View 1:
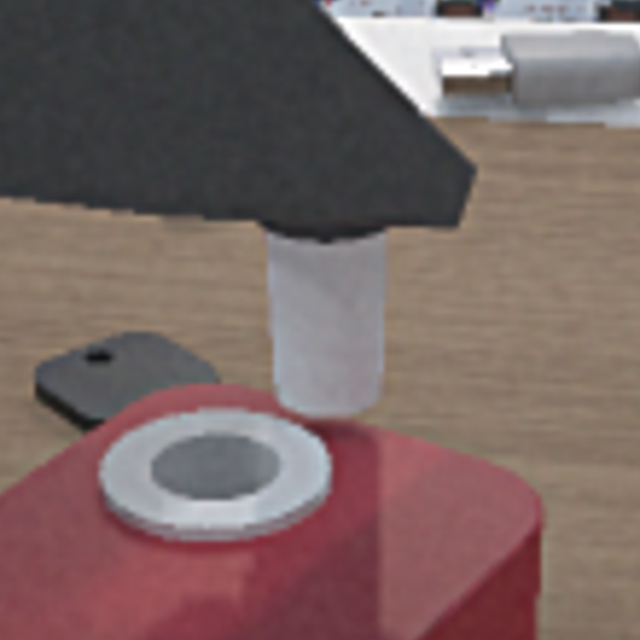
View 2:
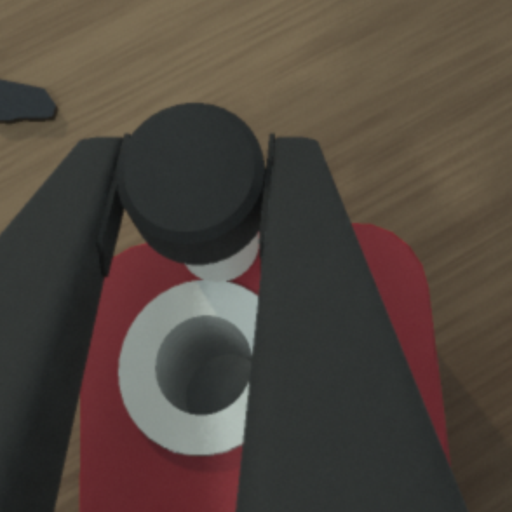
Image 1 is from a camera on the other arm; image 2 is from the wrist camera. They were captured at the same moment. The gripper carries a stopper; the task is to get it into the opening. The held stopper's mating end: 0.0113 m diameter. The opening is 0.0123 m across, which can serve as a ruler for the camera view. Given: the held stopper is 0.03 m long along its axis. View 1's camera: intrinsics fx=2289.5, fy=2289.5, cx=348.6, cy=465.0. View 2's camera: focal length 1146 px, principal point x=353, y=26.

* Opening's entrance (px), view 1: x=215, y=466
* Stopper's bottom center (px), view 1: x=328, y=390
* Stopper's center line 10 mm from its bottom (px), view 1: x=327, y=298
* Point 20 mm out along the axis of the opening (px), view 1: x=207, y=273
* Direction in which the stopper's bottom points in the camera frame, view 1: [0.00, 0.86, 0.51]
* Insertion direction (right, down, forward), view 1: [0.00, 0.86, 0.51]
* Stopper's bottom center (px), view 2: x=219, y=242
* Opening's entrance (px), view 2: x=203, y=364
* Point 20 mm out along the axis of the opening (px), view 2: x=182, y=334
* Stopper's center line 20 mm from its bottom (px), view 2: x=201, y=196
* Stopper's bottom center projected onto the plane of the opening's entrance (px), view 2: x=221, y=246
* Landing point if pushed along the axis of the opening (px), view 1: x=328, y=408

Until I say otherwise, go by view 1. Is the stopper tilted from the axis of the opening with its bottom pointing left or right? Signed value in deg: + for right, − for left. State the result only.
0

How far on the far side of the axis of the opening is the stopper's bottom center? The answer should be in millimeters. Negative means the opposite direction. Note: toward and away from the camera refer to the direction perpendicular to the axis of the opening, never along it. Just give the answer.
10.6

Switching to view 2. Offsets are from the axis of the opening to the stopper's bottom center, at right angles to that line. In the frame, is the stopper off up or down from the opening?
up

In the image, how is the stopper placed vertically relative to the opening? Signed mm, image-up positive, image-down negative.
+15.2 mm
